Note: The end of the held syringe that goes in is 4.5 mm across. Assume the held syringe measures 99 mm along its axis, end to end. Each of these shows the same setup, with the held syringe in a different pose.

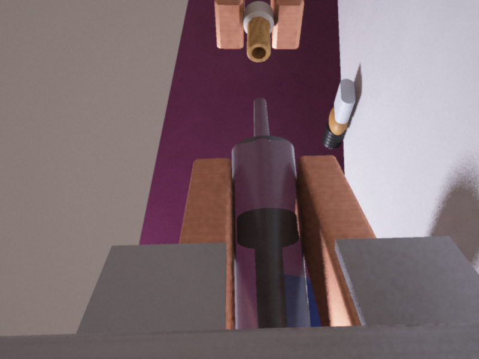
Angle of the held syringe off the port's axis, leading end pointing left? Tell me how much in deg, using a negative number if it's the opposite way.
2
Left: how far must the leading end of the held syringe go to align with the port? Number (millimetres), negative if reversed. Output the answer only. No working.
0.2
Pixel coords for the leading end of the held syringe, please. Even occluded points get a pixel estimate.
(259, 101)
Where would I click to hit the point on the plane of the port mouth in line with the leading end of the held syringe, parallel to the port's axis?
(259, 48)
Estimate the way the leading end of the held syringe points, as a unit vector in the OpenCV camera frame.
[-0.03, -0.90, 0.43]

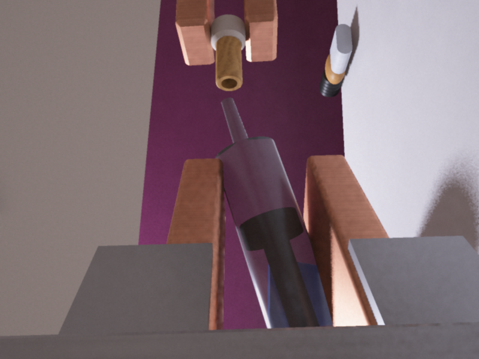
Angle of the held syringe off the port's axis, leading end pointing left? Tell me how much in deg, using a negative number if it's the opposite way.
16
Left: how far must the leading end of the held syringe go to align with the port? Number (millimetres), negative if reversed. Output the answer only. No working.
-0.7
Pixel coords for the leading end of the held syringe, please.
(227, 101)
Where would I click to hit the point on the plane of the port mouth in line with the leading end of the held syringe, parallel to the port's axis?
(226, 80)
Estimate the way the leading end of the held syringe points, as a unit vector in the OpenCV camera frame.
[-0.30, -0.90, 0.33]

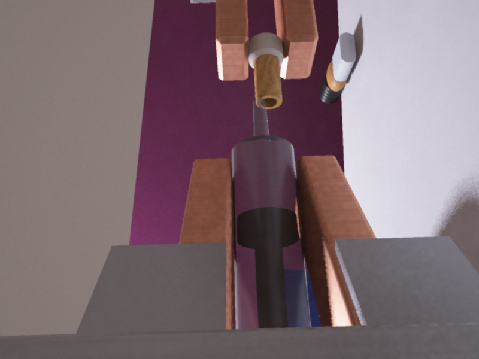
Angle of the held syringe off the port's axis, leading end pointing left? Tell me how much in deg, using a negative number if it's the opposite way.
0
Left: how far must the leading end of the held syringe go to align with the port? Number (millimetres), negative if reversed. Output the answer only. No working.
-2.9
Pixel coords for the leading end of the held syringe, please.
(259, 101)
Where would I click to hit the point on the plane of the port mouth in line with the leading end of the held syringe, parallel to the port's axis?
(259, 99)
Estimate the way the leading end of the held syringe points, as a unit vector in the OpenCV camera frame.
[-0.03, -0.90, 0.44]

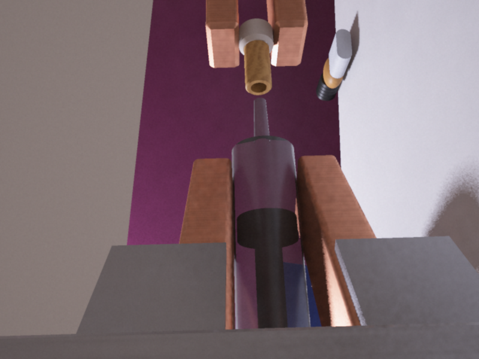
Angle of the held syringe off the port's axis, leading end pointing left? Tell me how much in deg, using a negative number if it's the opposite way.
0
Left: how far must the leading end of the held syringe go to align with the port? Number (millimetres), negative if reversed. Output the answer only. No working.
0.1
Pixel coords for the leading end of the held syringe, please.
(259, 101)
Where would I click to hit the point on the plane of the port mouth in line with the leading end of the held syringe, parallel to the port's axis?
(259, 87)
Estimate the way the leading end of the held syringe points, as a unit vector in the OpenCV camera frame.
[-0.03, -0.90, 0.43]

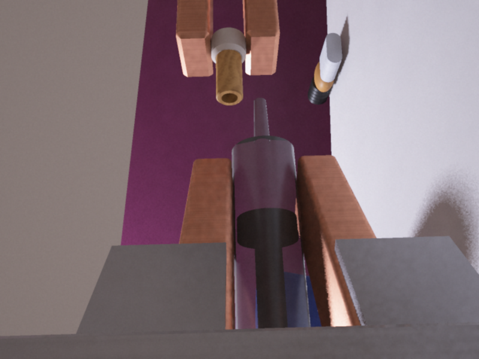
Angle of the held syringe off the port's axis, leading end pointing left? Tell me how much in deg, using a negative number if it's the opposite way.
0
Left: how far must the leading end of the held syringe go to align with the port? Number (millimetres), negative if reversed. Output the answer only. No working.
9.0
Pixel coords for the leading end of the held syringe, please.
(259, 101)
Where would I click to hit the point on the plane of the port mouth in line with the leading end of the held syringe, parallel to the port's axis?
(259, 98)
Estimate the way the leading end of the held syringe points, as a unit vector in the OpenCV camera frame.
[-0.03, -0.90, 0.43]
